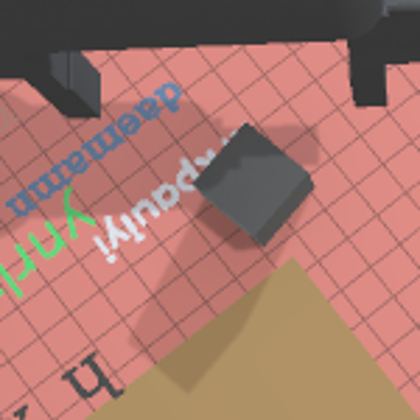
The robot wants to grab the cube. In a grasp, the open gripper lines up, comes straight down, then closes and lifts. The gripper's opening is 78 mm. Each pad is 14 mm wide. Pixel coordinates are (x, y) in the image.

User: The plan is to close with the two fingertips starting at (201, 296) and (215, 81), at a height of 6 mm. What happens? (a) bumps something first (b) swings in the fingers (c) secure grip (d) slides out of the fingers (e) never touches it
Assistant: d
